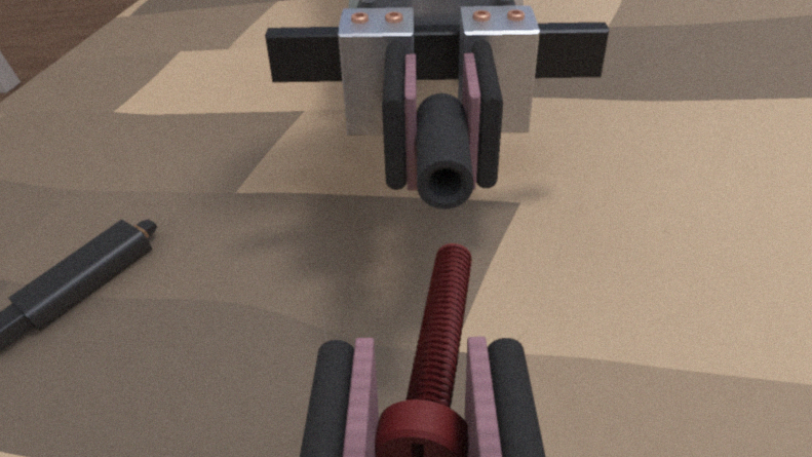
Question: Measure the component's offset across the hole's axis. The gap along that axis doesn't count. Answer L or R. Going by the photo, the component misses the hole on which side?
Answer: R

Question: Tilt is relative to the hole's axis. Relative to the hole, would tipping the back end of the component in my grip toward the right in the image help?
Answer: Yes

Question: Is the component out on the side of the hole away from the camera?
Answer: No

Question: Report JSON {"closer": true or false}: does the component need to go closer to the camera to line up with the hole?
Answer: {"closer": false}

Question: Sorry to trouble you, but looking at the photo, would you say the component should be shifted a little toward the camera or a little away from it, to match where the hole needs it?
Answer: away
